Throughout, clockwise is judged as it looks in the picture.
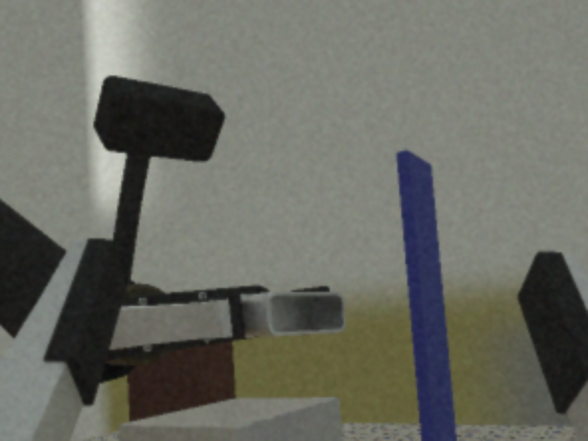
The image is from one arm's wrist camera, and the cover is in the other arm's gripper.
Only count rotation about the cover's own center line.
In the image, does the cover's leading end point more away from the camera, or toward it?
toward
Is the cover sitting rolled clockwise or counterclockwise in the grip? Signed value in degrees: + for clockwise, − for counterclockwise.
+5
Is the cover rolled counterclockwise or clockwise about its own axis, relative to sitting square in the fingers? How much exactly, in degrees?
clockwise, 5°
